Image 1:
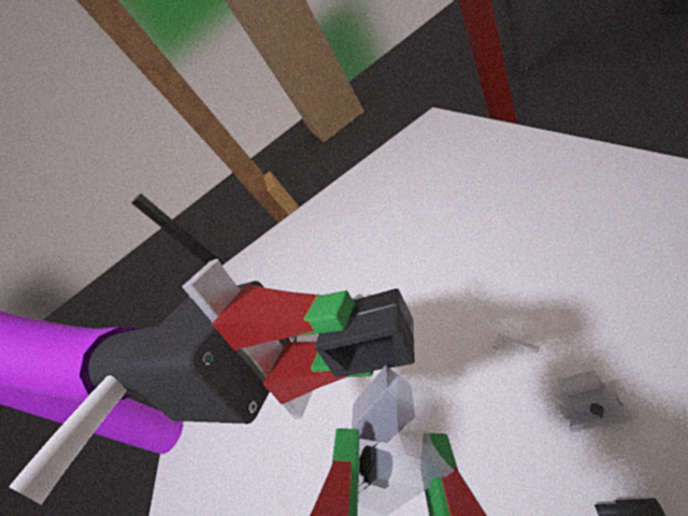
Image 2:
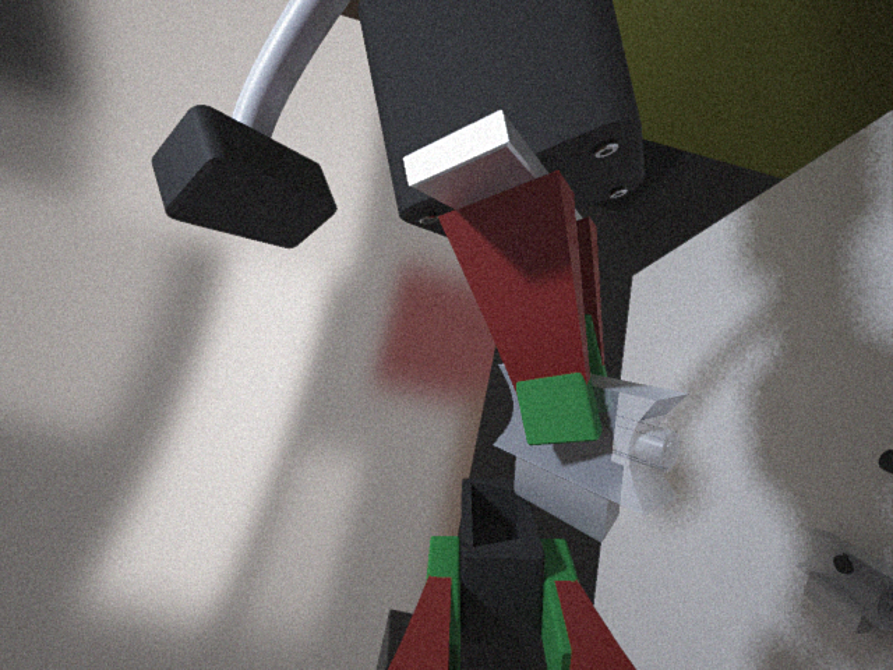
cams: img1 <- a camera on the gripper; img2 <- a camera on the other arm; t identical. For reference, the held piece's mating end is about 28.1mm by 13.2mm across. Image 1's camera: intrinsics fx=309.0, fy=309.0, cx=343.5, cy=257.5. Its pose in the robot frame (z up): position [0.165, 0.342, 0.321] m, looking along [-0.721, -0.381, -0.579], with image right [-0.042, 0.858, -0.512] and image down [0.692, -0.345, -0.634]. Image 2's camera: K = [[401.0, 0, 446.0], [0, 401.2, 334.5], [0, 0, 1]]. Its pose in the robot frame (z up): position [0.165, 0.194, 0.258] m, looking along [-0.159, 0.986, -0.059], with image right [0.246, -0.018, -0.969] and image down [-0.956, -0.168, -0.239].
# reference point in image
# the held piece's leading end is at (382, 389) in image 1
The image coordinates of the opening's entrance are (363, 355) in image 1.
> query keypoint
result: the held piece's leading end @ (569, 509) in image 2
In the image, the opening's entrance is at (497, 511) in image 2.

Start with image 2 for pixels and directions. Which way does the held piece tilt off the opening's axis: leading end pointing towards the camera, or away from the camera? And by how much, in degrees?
towards, 5 deg
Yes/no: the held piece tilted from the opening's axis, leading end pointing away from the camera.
no
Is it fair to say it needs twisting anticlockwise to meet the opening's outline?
No
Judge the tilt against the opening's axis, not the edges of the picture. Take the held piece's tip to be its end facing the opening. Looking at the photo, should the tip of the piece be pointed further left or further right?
It should be pointed further right.
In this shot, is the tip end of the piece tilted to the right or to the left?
It's tilted to the left.
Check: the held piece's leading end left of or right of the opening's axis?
right
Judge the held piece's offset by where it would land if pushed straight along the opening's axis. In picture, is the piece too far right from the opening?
Yes
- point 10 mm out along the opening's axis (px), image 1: (360, 377)
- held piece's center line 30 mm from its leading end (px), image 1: (386, 474)
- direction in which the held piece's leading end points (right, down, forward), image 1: [0.07, -0.53, 0.85]
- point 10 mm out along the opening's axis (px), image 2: (497, 476)
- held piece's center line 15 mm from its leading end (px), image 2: (574, 454)
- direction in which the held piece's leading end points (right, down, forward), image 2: [-0.06, 0.99, 0.09]
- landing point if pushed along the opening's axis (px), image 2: (569, 512)
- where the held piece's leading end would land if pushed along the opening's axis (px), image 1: (383, 387)
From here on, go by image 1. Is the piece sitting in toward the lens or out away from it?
out
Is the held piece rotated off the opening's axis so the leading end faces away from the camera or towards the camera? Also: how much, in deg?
0 deg
